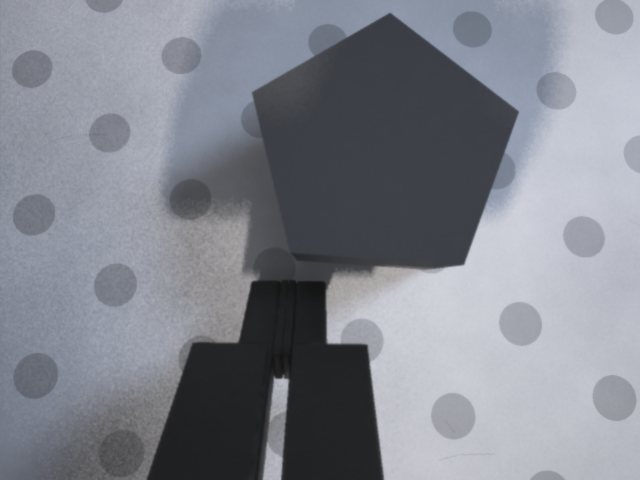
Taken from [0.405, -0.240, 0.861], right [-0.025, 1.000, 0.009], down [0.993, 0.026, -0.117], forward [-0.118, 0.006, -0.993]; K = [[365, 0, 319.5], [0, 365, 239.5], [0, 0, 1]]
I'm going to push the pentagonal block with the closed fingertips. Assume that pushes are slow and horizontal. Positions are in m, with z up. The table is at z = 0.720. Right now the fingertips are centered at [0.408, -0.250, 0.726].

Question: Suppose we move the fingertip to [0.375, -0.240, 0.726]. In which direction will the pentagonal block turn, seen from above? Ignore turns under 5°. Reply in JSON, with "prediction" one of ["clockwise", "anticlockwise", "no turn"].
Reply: {"prediction": "clockwise"}

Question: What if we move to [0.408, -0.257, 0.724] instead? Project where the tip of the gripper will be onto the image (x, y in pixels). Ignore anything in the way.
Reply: [270, 290]

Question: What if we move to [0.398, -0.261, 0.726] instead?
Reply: [260, 263]

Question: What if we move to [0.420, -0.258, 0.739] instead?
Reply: [258, 328]

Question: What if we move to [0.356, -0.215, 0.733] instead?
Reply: [387, 150]
